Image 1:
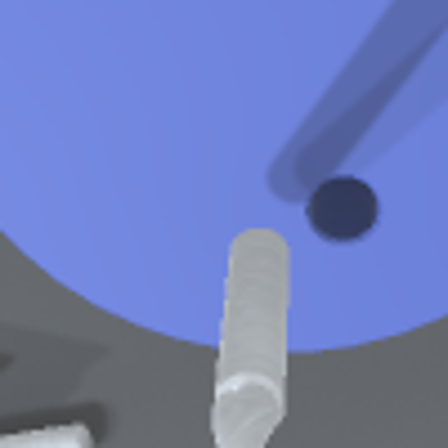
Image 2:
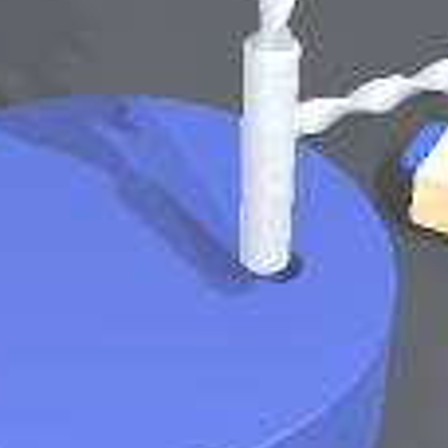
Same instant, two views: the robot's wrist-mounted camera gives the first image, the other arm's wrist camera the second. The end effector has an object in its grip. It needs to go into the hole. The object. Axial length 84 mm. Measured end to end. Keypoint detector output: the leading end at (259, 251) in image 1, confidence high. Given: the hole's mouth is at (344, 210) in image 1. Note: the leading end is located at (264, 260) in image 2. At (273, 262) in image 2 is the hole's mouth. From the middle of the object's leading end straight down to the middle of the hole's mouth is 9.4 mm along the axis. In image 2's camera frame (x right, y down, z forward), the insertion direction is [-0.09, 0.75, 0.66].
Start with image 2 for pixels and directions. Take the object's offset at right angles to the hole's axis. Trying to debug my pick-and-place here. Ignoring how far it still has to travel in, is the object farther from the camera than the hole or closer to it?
Closer

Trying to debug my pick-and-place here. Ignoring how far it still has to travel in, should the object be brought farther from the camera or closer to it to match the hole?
Farther

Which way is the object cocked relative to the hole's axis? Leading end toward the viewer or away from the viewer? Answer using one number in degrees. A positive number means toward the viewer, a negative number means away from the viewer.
0

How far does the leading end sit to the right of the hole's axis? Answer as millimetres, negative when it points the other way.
-1

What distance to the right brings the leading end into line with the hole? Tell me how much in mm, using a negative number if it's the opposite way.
+1
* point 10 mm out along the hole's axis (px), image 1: (345, 242)
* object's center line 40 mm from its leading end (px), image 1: (248, 417)
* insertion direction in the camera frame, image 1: [0.12, -0.31, 0.94]
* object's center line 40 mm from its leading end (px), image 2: (272, 28)
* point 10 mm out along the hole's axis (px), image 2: (275, 213)
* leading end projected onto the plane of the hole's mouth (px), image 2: (262, 306)
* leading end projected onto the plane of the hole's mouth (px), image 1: (261, 221)

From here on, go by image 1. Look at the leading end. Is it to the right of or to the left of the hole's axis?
left

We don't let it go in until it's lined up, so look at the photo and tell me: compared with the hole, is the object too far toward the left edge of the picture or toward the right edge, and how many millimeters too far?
Toward the left edge, 11 mm
